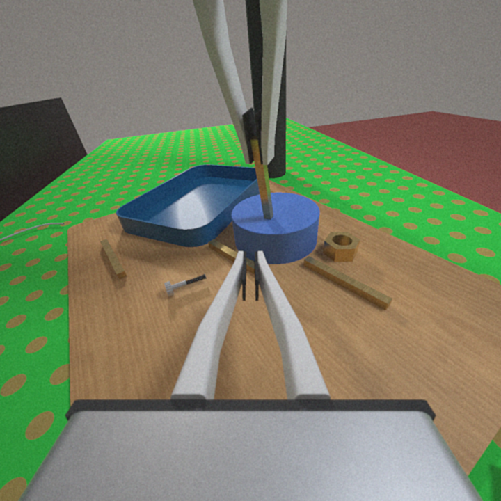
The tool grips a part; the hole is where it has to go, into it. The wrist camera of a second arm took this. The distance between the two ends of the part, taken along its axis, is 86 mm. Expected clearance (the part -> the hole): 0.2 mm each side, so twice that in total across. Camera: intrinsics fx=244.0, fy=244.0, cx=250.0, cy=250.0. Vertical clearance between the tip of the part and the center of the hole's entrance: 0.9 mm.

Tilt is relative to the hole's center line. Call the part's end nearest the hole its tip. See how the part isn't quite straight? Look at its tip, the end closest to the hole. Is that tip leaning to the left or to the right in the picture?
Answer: Right
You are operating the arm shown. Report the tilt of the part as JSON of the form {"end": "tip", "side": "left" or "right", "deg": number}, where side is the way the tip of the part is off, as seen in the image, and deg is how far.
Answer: {"end": "tip", "side": "right", "deg": 5}
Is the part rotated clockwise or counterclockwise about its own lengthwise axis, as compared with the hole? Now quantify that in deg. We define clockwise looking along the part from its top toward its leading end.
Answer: Hard to tell from this view: probably between 14° clockwise and 48° counterclockwise. A closer look or another angle would help.
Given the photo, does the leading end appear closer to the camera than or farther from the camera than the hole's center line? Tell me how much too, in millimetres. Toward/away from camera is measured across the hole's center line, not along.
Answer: Unclear from this view: somewhere between 7.0 mm closer and 3.0 mm farther. I'd look again from closer, or from another side.
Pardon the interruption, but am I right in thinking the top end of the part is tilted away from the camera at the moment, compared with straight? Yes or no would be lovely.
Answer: No
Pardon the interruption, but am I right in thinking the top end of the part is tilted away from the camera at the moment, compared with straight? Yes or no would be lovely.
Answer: No
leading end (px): (268, 217)
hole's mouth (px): (268, 217)
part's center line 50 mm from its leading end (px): (262, 175)
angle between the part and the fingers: 2°
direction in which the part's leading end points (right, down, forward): [0.17, 0.68, 0.71]
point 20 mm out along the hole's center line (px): (267, 200)
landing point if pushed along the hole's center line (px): (268, 217)
